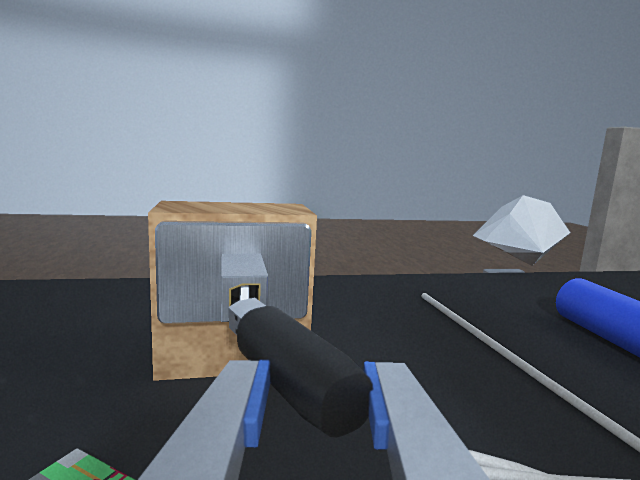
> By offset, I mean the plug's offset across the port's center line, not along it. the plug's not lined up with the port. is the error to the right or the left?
to the left
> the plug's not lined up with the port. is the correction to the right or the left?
to the right
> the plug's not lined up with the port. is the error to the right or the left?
to the left
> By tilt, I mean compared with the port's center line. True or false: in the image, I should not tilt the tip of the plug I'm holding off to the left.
True
